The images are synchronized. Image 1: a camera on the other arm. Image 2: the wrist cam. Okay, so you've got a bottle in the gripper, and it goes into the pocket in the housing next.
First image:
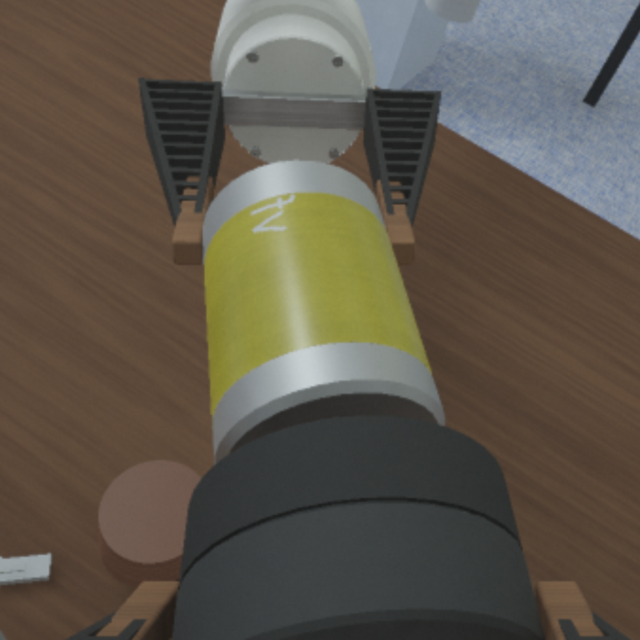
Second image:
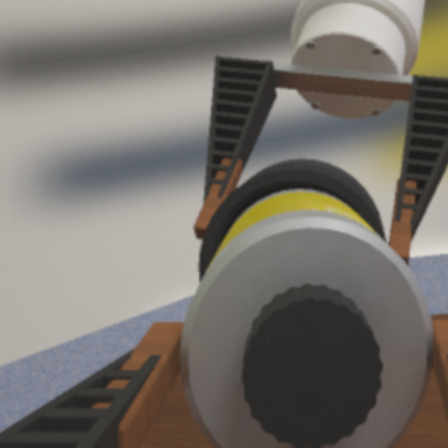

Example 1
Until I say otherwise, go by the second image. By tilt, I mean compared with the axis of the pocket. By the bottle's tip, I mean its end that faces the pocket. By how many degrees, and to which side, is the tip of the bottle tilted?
5° to the left

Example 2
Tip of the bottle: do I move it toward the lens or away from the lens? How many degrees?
Toward the lens, 6°

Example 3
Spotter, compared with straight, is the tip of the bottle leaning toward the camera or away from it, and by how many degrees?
Away from the camera, 6°

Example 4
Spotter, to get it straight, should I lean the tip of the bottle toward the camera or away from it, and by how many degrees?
Toward the camera, 6°

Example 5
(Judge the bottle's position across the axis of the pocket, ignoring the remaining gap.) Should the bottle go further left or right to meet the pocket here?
left

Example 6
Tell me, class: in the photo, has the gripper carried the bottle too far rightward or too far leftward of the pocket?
It has carried it too far rightward.

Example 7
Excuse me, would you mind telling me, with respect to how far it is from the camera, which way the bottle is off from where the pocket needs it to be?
Too near the camera
